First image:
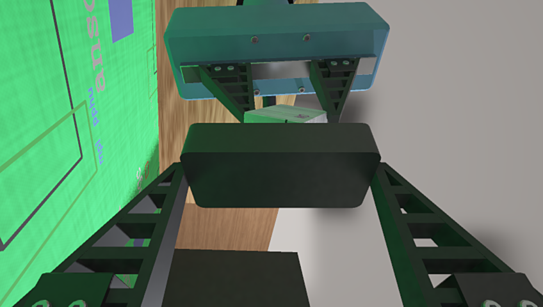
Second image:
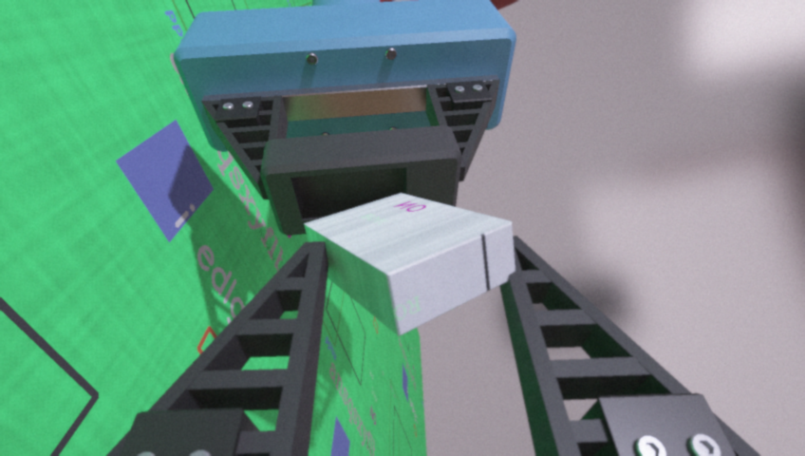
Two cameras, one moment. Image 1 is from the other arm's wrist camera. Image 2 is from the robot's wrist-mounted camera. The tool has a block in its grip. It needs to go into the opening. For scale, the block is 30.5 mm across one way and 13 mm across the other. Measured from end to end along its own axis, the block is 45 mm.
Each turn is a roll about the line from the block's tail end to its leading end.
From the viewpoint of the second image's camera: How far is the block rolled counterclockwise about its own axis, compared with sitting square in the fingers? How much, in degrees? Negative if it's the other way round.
9
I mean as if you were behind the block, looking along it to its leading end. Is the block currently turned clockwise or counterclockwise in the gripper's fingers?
Counterclockwise
